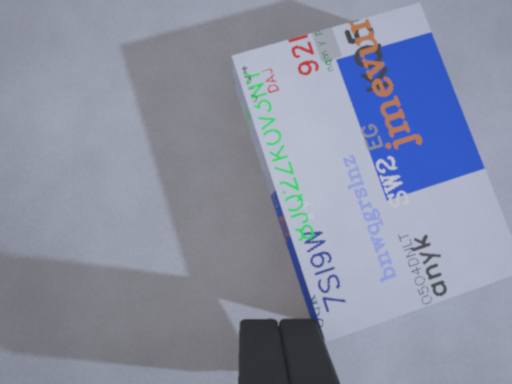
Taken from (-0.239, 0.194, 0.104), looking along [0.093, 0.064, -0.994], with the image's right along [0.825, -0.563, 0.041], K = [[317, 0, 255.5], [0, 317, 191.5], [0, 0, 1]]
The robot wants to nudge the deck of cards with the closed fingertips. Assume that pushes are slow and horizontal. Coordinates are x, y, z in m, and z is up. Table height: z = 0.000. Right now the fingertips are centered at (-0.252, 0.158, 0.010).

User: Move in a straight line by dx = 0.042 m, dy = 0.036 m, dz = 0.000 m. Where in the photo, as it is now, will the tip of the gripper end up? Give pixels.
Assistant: (324, 171)

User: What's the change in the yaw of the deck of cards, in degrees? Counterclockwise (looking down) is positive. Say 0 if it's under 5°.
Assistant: 0
